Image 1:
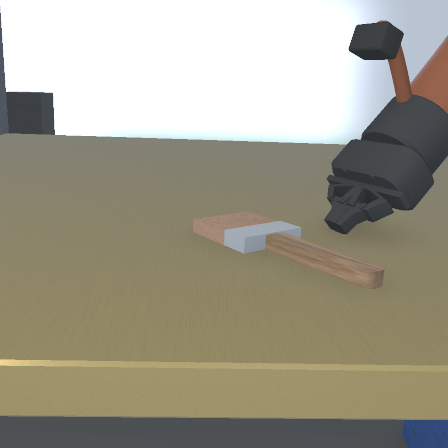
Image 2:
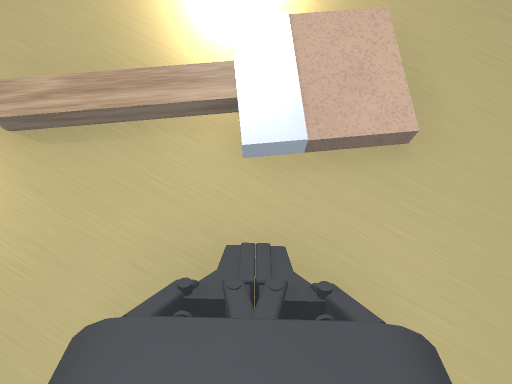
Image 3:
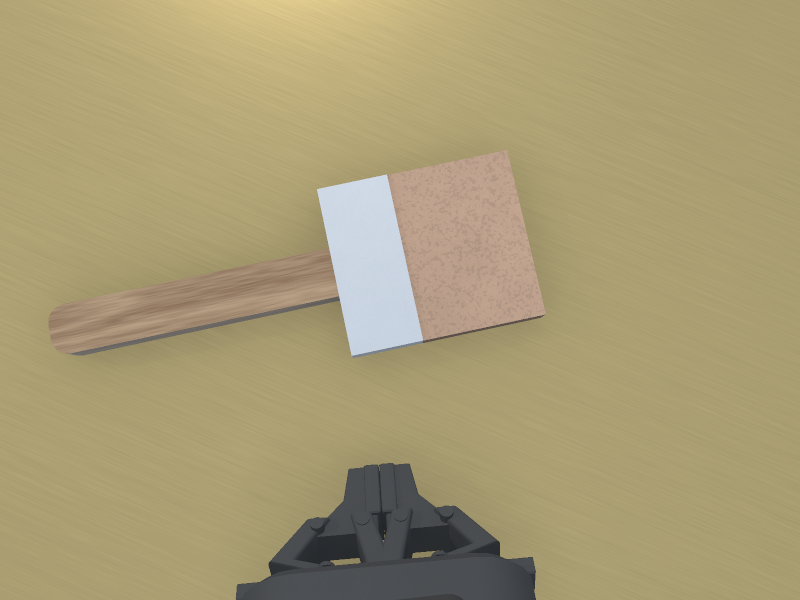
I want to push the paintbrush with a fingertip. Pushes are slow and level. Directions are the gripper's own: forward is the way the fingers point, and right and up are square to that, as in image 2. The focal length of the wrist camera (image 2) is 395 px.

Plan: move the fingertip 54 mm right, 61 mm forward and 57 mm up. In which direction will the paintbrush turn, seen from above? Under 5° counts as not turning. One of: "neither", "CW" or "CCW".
CCW

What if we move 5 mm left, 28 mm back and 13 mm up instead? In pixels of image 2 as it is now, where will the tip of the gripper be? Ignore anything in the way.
(236, 284)
